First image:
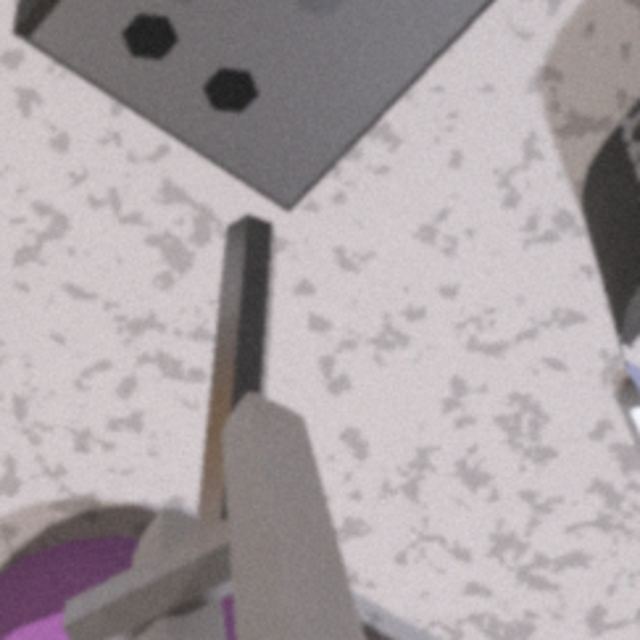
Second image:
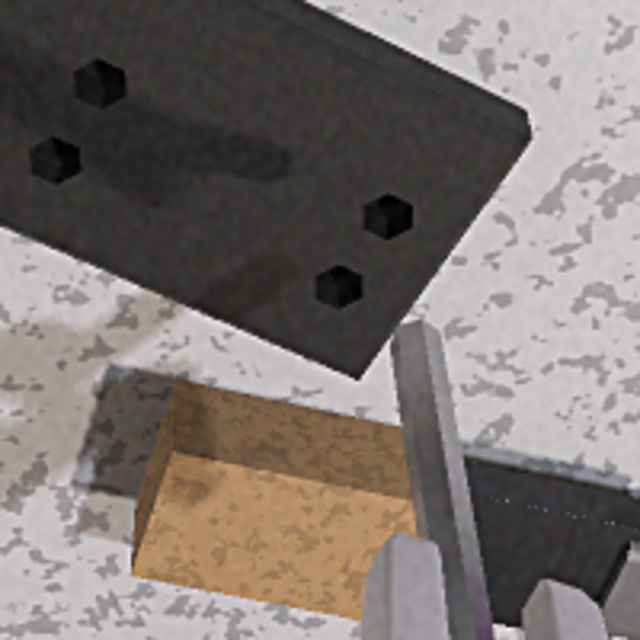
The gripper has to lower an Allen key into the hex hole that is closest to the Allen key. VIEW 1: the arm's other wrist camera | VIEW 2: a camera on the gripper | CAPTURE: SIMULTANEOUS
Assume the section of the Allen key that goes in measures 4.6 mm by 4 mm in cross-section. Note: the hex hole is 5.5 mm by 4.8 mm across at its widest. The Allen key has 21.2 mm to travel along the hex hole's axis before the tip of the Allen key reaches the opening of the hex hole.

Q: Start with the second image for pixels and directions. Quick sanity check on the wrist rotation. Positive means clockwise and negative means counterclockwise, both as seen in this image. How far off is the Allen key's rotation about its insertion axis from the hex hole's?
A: 14°

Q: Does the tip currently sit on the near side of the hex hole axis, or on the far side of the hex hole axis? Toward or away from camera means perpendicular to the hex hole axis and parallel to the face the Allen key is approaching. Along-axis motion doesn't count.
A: near side

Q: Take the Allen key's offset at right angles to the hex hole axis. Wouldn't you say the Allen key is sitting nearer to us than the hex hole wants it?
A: Yes

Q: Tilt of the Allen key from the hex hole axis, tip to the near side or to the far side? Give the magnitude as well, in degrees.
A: 4° to the near side

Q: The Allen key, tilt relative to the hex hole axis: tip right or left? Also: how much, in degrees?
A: 2° left
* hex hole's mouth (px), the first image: (231, 90)
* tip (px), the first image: (251, 233)
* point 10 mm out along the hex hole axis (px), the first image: (233, 148)
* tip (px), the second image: (414, 336)
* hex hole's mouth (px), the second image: (387, 216)
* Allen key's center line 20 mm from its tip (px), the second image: (441, 503)
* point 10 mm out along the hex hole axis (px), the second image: (394, 276)
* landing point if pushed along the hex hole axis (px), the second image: (399, 203)
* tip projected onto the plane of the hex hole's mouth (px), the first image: (245, 102)
